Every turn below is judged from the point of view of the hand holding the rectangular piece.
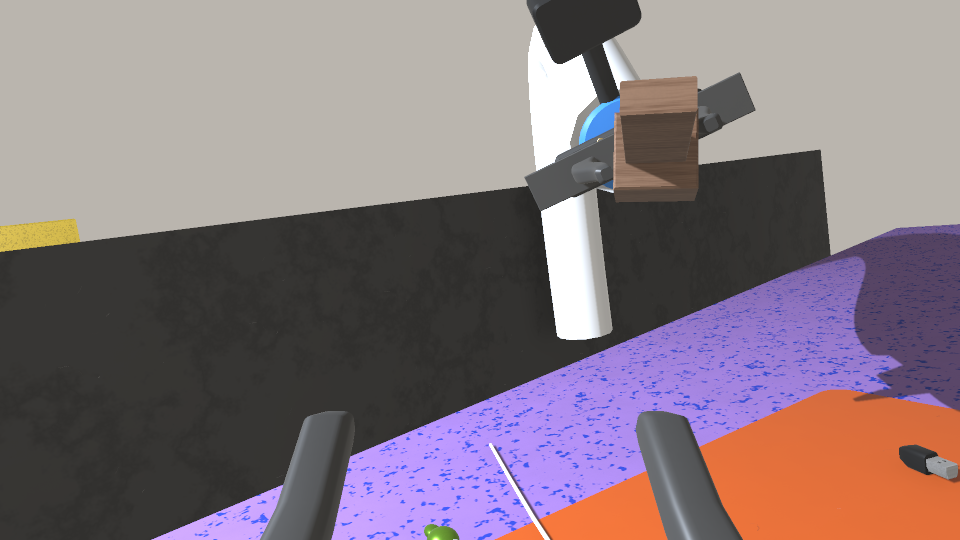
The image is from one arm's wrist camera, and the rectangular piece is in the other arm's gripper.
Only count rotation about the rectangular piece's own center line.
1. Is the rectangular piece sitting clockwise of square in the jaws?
No

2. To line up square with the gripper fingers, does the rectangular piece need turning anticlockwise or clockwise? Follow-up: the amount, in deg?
Clockwise, 25°

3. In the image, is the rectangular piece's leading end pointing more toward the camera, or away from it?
Toward
